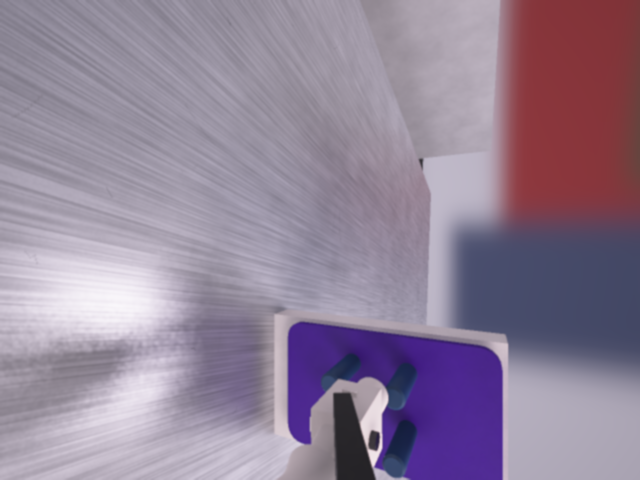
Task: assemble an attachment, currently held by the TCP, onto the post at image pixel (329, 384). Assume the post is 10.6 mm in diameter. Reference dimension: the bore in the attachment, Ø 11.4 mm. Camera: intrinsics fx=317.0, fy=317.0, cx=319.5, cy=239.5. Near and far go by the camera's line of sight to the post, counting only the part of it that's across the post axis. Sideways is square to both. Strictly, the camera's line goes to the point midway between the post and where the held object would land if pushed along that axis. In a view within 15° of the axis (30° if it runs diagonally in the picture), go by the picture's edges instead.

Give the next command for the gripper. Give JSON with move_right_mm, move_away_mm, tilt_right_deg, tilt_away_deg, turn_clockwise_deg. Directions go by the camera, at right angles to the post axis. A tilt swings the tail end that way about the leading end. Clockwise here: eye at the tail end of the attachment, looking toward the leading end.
{"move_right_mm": -16.7, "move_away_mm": 16.3, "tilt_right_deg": -1, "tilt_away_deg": -2, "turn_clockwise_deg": 0}
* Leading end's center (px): (371, 393)
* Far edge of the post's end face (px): (324, 390)
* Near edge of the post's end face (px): (334, 378)
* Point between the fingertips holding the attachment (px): (341, 440)
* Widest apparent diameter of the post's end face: 18 px
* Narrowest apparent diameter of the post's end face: 14 px
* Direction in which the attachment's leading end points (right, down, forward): [0.45, -0.04, 0.89]
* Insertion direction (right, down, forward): [0.45, 0.00, 0.89]

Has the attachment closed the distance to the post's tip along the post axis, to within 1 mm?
No
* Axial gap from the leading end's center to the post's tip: 5 mm
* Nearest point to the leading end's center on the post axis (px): (325, 388)
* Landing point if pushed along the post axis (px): (374, 389)
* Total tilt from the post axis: 2 degrees
